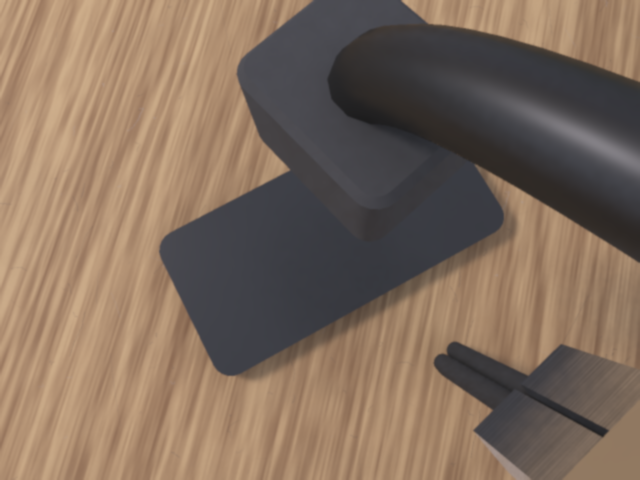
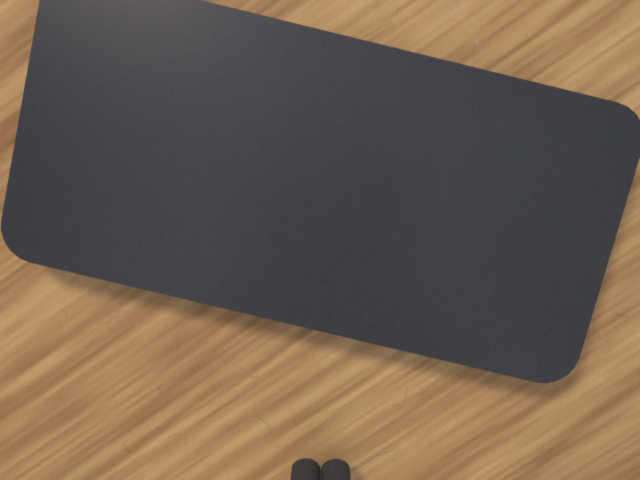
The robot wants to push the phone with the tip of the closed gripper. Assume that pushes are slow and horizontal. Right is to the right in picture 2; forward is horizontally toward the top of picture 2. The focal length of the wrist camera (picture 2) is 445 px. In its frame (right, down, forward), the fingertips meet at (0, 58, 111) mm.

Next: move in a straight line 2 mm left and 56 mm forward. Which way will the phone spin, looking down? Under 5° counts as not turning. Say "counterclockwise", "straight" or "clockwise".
straight
